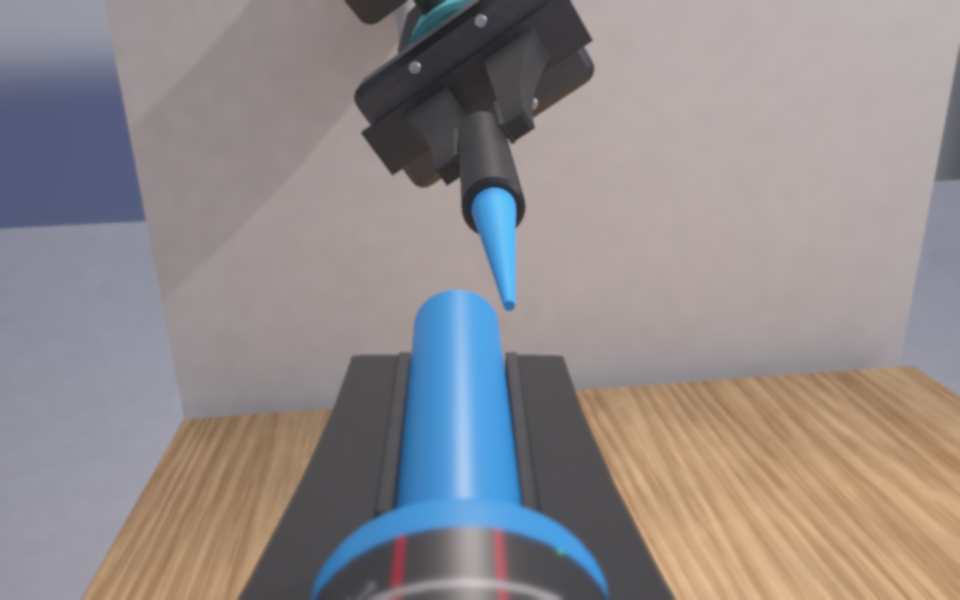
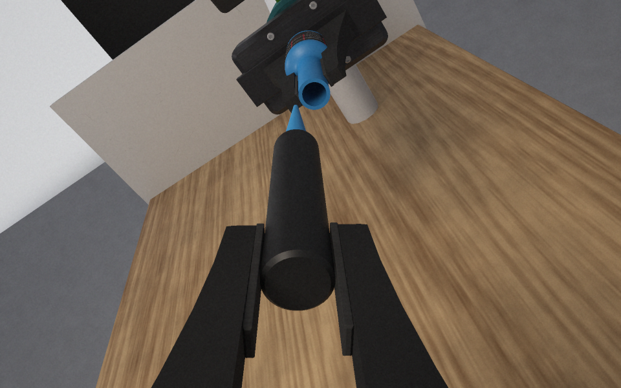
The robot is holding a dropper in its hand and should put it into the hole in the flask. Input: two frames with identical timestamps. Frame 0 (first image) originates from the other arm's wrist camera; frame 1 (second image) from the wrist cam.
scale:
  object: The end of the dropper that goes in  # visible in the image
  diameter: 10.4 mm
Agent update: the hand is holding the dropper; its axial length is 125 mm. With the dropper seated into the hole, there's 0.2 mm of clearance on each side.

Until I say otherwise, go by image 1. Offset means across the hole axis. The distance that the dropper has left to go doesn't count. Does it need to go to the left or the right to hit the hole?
left
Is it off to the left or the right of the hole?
right
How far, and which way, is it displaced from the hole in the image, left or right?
9.3 mm right
